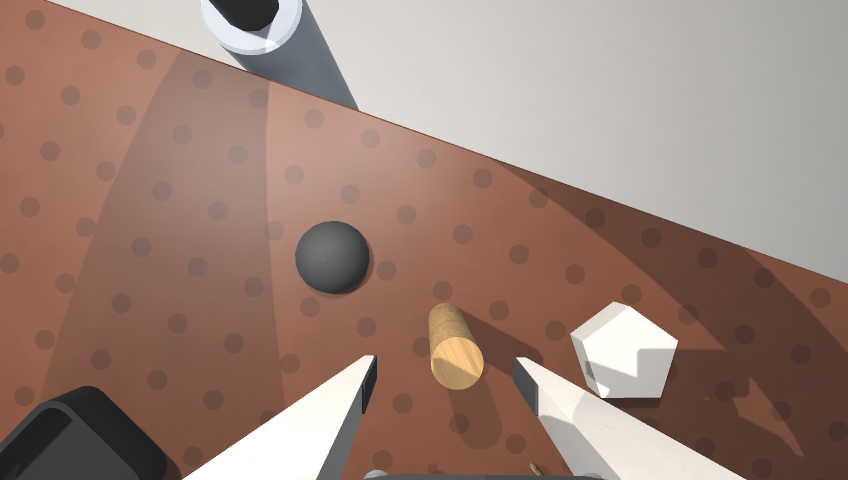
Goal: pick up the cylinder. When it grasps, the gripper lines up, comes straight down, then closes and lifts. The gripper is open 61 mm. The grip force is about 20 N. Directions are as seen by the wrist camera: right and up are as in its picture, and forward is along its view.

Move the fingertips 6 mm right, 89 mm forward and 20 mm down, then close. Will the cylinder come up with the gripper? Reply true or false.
true

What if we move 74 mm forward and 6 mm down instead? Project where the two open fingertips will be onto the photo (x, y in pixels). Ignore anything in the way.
[391, 336] and [484, 337]

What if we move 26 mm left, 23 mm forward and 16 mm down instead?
[331, 381] and [450, 383]

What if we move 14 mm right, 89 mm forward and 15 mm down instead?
[413, 343] and [500, 344]

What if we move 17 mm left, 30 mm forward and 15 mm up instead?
[352, 318] and [466, 319]

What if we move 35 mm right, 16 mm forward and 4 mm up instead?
[452, 346] and [576, 348]

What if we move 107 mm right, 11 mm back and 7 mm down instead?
[627, 392] and [773, 394]

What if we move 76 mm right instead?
[546, 366] and [682, 368]
